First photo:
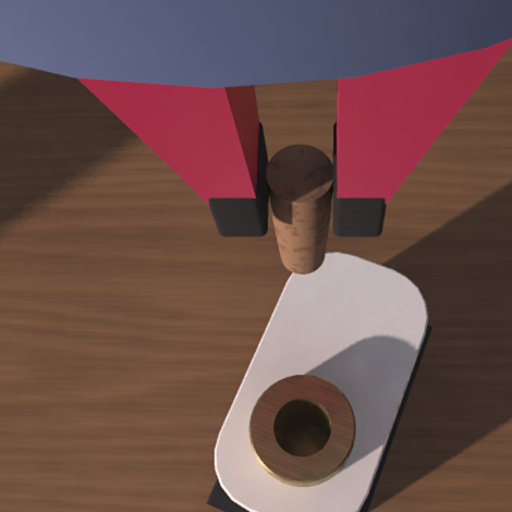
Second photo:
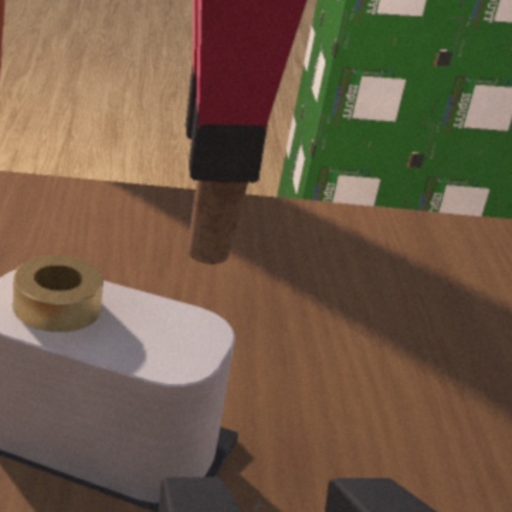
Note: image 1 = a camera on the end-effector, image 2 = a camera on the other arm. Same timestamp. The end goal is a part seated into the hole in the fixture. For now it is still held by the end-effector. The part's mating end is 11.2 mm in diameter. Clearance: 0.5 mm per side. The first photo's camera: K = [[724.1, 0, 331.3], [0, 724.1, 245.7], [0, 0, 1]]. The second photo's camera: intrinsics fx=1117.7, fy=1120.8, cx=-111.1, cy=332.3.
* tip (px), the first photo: [302, 253]
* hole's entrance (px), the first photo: [302, 427]
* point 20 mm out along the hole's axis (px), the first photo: [298, 409]
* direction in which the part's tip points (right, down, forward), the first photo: [-0.02, 0.43, 0.90]
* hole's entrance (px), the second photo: [58, 277]
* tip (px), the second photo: [208, 253]
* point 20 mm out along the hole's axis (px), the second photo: [62, 207]
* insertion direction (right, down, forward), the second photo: [0.04, 0.81, 0.58]
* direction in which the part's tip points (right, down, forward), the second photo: [0.00, 0.80, 0.60]
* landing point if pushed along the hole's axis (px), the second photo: [202, 286]
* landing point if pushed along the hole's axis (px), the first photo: [304, 270]
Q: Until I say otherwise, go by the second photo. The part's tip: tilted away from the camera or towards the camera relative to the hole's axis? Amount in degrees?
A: away, 1°
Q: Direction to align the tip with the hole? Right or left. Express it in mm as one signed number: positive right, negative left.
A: -35.2
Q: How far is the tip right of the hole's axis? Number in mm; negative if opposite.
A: 35.2
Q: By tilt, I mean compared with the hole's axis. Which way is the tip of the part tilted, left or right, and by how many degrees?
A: Left, 2 degrees
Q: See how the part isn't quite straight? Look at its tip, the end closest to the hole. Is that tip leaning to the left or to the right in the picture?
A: Left
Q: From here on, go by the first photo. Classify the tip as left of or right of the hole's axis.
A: right
